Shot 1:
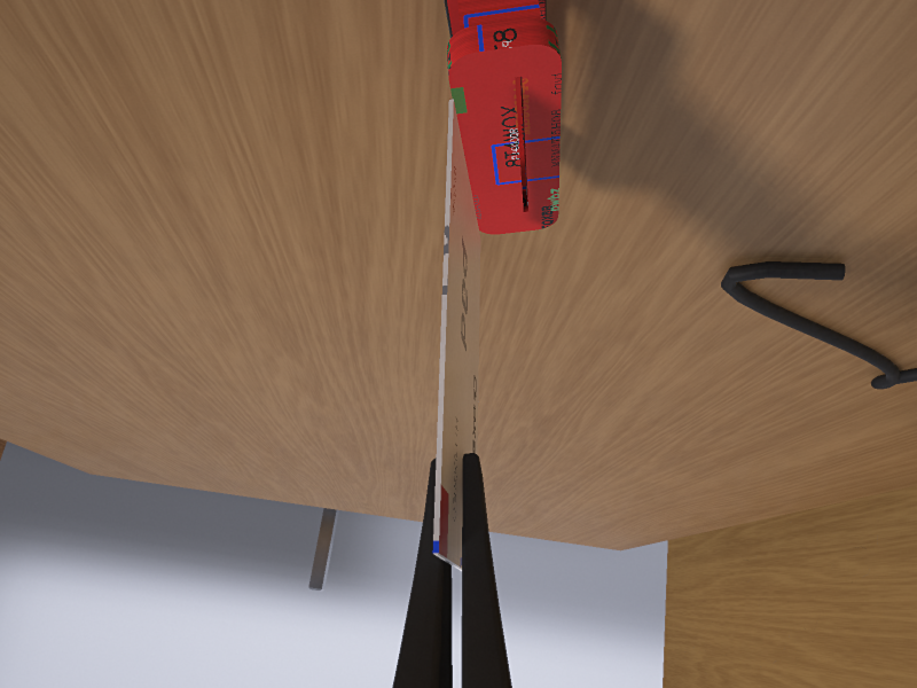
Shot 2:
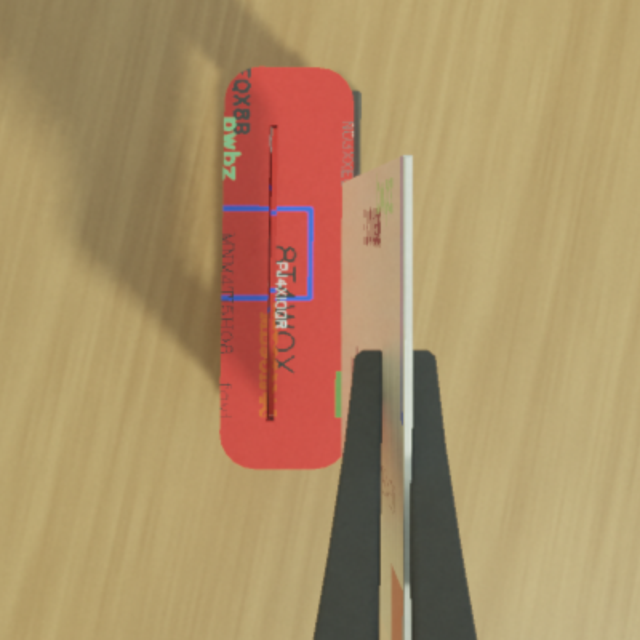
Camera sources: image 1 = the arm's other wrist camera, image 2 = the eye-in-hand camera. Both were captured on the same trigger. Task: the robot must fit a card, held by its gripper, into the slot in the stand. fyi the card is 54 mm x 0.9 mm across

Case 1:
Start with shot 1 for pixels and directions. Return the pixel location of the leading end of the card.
[467, 179]
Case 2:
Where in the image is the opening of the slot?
[522, 154]
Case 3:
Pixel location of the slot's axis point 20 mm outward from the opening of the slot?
[530, 224]
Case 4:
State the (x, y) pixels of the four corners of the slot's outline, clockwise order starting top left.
[515, 80], [521, 79], [528, 210], [523, 210]
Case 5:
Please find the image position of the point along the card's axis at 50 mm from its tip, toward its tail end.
[462, 386]
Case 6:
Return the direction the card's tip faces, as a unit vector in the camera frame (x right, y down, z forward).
[0.03, -0.94, 0.35]
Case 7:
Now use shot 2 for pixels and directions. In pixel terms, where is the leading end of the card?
[344, 338]
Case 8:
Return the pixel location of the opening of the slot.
[271, 272]
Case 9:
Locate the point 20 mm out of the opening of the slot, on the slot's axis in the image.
[263, 275]
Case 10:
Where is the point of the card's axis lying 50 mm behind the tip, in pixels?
[372, 373]
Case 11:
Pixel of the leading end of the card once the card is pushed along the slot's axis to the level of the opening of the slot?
[344, 332]
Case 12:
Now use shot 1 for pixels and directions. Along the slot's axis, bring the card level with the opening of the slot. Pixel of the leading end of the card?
[463, 133]
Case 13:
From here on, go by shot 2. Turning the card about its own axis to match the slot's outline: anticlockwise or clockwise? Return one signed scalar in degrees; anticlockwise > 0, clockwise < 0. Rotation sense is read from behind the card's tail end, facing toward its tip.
0
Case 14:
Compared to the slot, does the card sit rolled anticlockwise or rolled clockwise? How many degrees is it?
0°
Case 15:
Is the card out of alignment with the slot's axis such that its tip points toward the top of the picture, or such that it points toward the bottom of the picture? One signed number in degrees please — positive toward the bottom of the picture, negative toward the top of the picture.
-1
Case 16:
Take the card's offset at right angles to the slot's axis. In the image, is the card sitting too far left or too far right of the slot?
Right
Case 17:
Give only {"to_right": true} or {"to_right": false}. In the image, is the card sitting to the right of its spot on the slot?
{"to_right": true}
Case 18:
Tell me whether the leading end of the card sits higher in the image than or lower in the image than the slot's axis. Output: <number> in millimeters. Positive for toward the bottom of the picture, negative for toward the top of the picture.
11.2
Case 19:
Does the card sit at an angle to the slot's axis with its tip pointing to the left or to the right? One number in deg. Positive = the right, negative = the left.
-5
